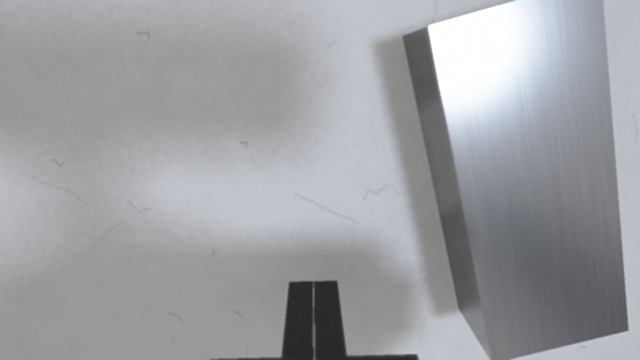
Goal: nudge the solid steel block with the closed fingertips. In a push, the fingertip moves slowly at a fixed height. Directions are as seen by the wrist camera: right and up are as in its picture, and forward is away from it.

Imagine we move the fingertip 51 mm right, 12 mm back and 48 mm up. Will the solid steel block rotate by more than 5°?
Yes

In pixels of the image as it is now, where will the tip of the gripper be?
[547, 91]
